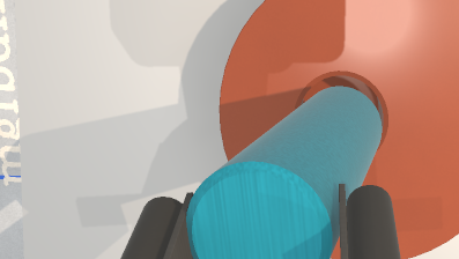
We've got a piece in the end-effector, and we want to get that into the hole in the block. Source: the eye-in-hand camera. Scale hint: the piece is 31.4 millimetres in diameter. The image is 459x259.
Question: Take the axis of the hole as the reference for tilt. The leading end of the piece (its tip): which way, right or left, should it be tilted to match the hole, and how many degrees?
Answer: Left, 7.8°
